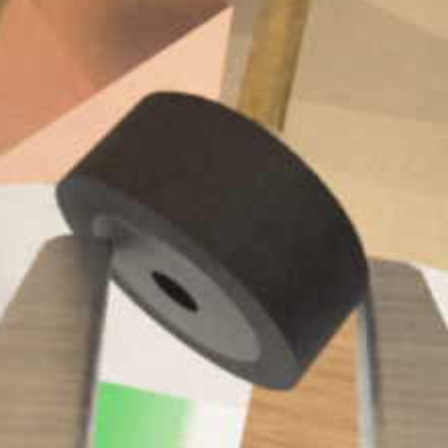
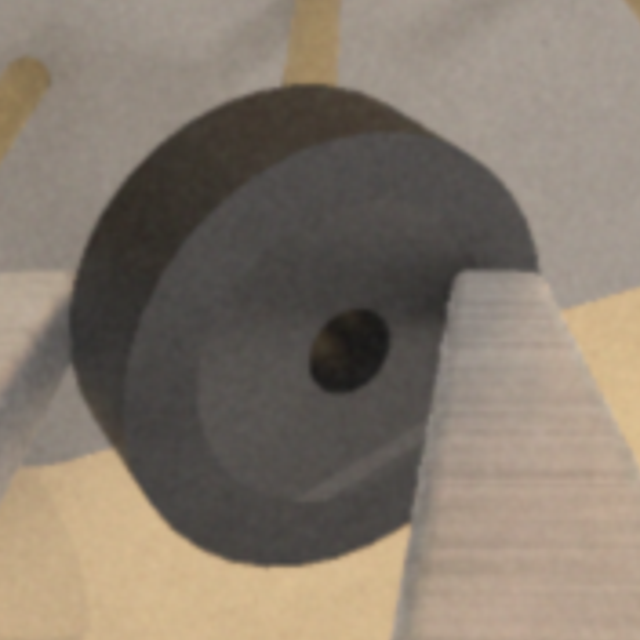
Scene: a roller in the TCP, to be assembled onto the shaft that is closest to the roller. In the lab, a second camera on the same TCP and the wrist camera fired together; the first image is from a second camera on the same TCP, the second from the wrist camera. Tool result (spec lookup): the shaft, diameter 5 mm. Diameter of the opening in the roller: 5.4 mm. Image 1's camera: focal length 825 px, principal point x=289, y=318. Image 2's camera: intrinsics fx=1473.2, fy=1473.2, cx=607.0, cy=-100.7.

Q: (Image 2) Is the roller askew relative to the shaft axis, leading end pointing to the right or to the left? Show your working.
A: Leading end at x=274, y=279
10 mm back along its center line: x=340, y=342
If it were straight, that would be at x=265, y=354
The difference has a component of 73.4 px to the right
At about 16.98 px/mm, that's 73.4 / 16.98 = 4.3 mm
Its rear end leans asin(4.3 / 10) = 25° that way, so its leading end points to the left
So: Left
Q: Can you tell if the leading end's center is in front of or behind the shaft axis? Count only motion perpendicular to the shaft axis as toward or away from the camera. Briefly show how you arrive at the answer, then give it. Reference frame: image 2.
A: Image 2: leading end at x=274, y=279, shaft at x=296, y=218
Image 1: leading end at x=252, y=203, shaft at x=256, y=133
Let g be the gap along the axis, d the offset away from image 2's camera, and s the offset to the right in image 2
s ≈ -1.0 mm
In image 2 it looks 4.0 mm out along the axis: 0.39 g + 0.92 d + 0.01 s = 4.0
In image 1 it looks 6.2 mm out along the axis: 0.86 g - 0.5 d - 0.07 s = 6.2
Solving: g = 7.8 mm, d = 1.1 mm
So: Behind
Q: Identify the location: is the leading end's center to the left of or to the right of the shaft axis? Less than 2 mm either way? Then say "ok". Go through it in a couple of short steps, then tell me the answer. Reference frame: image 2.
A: Leading end at x=274, y=279, shaft at x=296, y=218
Gap along the axis ≈ 7.7 mm
Pushed straight on, it lands at x=280, y=231
Its miss has a component of 14.4 px to the left
Scale that way ≈ 14.37 px/mm
Offset = 14.4 / 14.37 = 1.0 mm
So: ok
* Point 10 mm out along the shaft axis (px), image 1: x=234, y=226
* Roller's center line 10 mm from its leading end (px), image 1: x=184, y=280
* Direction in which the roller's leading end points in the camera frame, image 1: [0.59, -0.74, 0.33]
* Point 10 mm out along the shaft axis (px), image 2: x=290, y=280
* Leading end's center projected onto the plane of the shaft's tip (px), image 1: x=268, y=131
